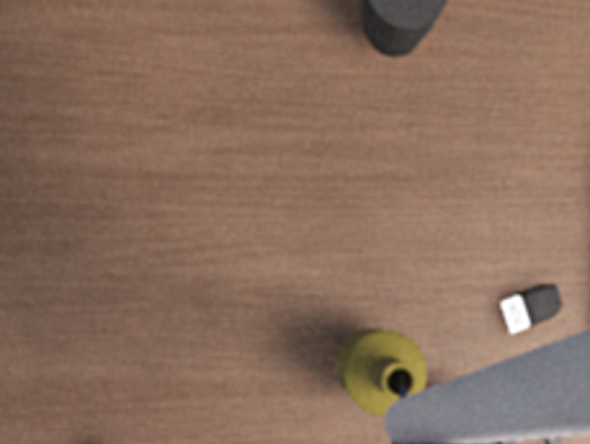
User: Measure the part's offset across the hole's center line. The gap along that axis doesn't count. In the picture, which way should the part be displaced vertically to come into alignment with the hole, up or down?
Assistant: Up
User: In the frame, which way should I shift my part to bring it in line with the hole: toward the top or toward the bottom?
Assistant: top
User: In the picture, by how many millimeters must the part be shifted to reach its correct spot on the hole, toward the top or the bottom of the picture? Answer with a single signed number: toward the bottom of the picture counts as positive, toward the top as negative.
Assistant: -1.5 mm
